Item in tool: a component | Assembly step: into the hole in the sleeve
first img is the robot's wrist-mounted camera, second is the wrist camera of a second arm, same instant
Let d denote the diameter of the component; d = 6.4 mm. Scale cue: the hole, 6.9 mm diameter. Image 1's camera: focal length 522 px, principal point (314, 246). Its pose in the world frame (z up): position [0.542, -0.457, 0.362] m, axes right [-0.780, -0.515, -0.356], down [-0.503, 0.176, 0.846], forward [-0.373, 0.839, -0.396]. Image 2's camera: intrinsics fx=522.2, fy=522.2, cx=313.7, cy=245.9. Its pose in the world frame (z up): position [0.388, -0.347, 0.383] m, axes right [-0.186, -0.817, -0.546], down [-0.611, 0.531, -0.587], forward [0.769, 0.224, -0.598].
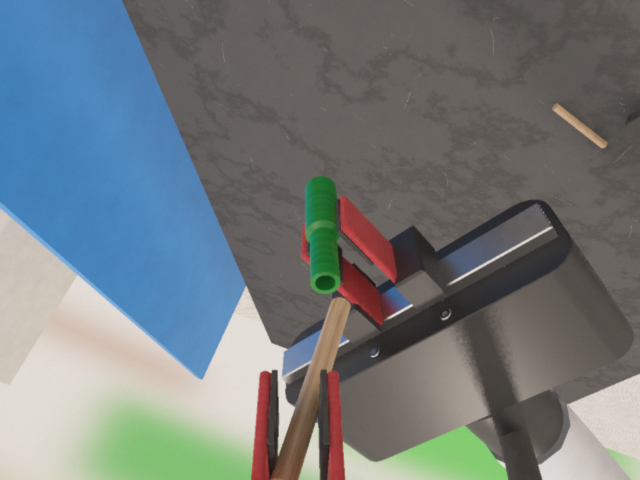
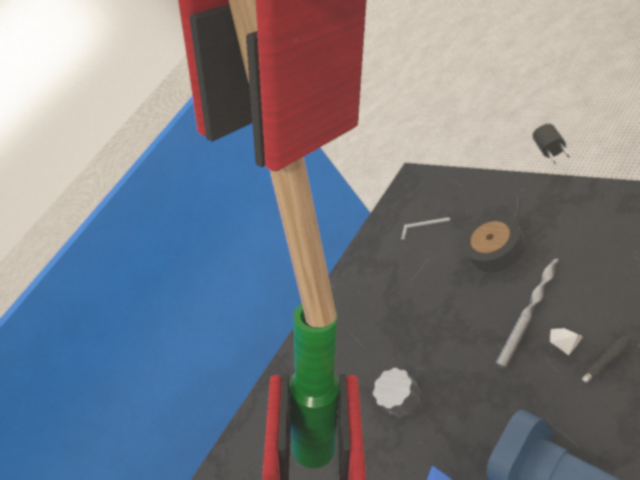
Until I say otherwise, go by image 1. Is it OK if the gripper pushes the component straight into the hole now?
Not yet. Tilt the component's back end 16° right and 2° away from the camera, pivoting on its tip. Shift the component 4.6 mm left and 4.2 mm toward the camera. Then guide it straight in.
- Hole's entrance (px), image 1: (325, 283)
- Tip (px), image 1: (340, 304)
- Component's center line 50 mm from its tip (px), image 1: (298, 437)
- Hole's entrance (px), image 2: (315, 315)
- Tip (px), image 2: (321, 317)
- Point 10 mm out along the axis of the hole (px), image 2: (315, 283)
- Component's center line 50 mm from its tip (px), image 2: (266, 73)
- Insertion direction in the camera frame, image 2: [-0.01, 0.76, 0.65]
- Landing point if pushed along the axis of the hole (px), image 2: (320, 336)
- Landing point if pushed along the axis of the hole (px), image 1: (339, 291)
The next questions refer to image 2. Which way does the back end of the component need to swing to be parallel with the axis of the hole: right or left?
Right
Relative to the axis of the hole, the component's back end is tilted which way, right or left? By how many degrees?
Left, 11°
